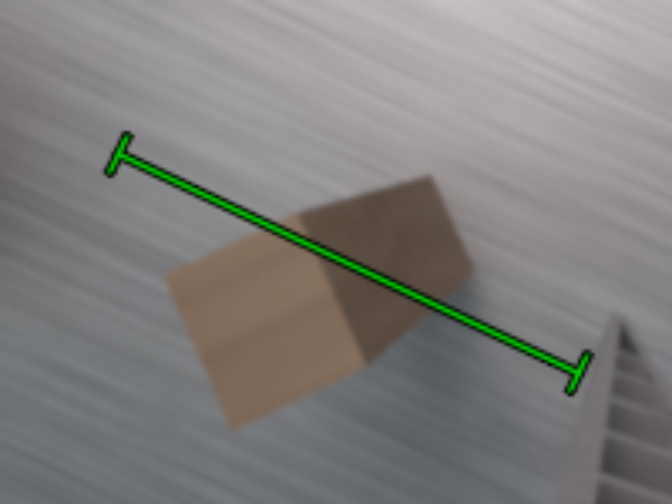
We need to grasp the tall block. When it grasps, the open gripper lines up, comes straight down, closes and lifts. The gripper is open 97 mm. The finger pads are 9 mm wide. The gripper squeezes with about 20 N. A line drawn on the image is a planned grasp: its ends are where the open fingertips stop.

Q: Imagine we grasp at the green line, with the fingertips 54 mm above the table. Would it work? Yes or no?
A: Yes
